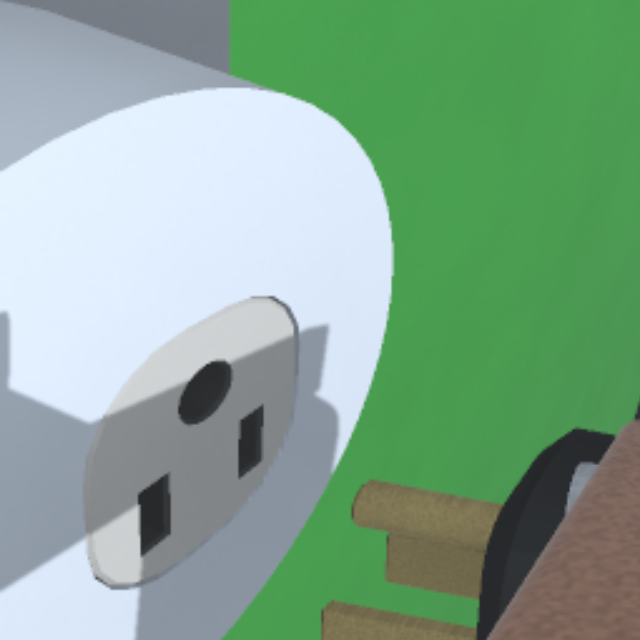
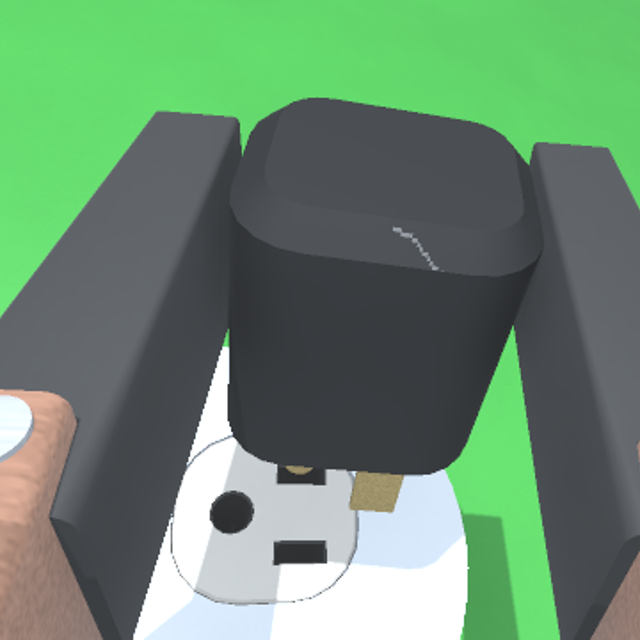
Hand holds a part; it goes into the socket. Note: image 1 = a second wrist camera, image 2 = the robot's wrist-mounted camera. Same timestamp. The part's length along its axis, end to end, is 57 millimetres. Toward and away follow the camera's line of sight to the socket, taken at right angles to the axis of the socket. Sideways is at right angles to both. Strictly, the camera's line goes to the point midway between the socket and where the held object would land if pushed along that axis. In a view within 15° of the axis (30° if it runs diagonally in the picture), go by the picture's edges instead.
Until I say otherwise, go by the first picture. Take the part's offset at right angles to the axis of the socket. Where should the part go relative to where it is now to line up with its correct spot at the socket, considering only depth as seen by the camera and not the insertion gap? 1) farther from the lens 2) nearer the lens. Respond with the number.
2
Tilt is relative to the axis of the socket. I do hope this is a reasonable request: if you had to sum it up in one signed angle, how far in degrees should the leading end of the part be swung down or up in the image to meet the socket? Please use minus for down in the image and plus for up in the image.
+9°
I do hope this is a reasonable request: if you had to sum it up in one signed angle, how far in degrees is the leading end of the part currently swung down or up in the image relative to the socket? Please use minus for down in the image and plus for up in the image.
-9°
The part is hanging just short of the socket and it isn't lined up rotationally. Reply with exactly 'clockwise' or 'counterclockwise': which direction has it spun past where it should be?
clockwise
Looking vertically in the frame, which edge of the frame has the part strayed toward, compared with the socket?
The bottom edge
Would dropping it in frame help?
No
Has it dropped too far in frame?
Yes
